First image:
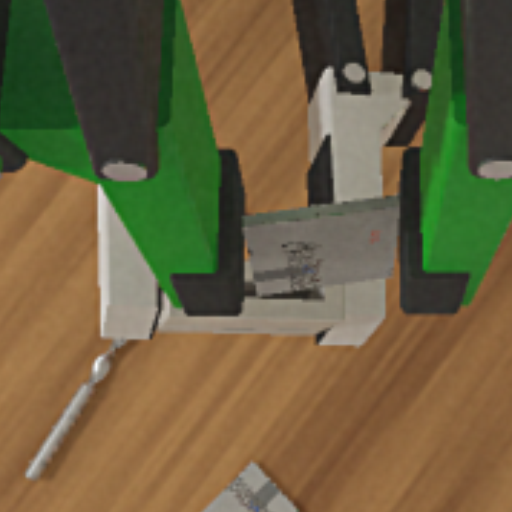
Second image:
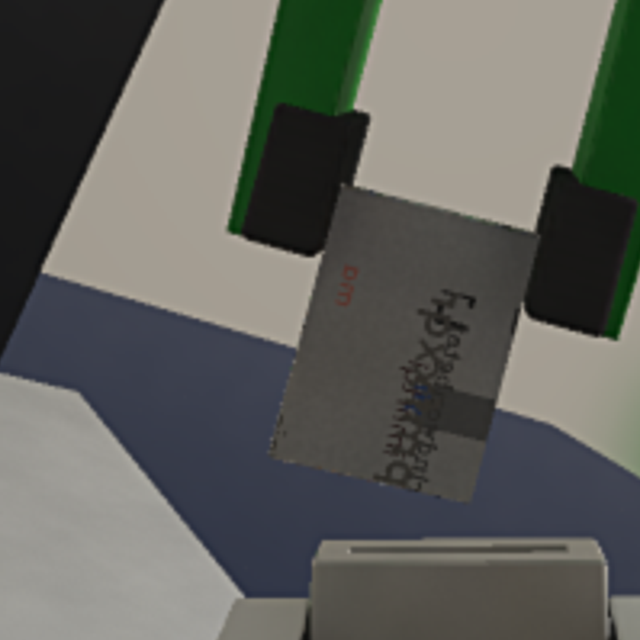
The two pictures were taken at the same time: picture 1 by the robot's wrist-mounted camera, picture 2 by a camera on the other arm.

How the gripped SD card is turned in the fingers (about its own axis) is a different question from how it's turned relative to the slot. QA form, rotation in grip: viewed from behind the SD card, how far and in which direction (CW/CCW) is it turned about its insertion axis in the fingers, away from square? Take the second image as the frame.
8° CCW
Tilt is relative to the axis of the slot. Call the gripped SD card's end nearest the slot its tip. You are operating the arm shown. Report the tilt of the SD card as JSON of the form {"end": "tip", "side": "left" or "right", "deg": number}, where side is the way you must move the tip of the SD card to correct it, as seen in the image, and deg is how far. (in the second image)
{"end": "tip", "side": "right", "deg": 15}
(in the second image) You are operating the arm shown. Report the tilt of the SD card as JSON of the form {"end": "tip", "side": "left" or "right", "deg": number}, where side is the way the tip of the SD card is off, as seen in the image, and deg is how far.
{"end": "tip", "side": "left", "deg": 15}
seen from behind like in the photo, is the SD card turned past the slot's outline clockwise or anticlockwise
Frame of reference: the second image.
anticlockwise
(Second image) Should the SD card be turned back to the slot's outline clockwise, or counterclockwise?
clockwise
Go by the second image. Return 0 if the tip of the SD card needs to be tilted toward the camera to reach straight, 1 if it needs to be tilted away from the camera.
0
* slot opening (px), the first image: (258, 289)
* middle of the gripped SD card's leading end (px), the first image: (324, 281)
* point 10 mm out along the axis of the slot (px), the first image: (269, 281)
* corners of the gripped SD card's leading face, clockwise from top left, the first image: (256, 285), (390, 266), (392, 277), (257, 296)
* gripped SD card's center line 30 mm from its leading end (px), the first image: (321, 216)
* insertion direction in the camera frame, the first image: [-0.28, 0.16, 0.95]
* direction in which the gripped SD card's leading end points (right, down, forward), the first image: [-0.01, 0.33, 0.94]
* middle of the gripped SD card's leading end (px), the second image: (369, 477)
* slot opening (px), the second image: (458, 549)
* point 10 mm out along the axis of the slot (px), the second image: (458, 457)
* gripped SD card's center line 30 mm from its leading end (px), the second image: (436, 225)
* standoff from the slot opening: 7.9 mm
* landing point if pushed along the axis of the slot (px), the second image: (368, 551)
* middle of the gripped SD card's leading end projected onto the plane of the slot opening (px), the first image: (313, 288)
